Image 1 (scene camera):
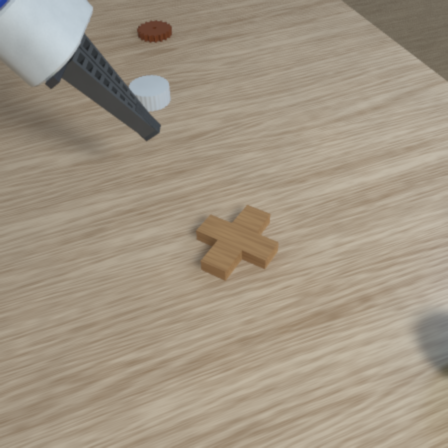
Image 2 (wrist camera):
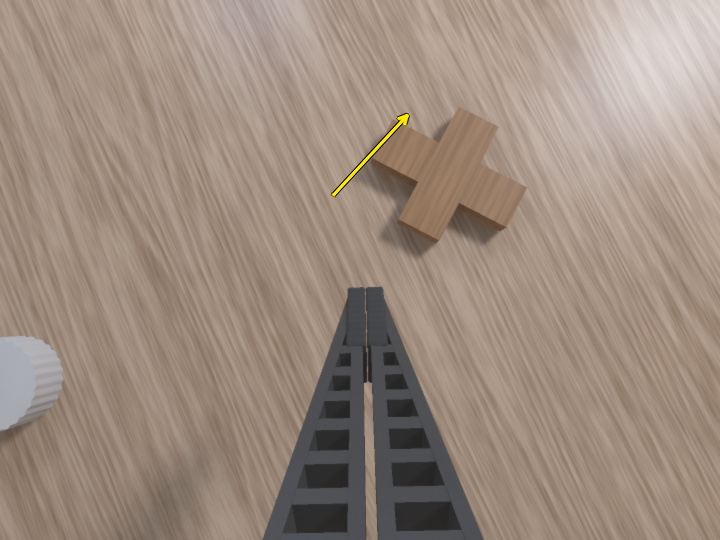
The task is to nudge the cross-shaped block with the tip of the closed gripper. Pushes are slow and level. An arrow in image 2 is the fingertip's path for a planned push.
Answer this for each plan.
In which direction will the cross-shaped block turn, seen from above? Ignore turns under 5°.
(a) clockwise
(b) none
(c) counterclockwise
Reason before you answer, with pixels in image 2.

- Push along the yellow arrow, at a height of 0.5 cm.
Center of mass: [447, 175]
Path: [333, 194] to [407, 115]
Looking along the push, its line passes 3.9 cm left of the center of mass.
Pushing on the left turns it clockwise.
Answer: a
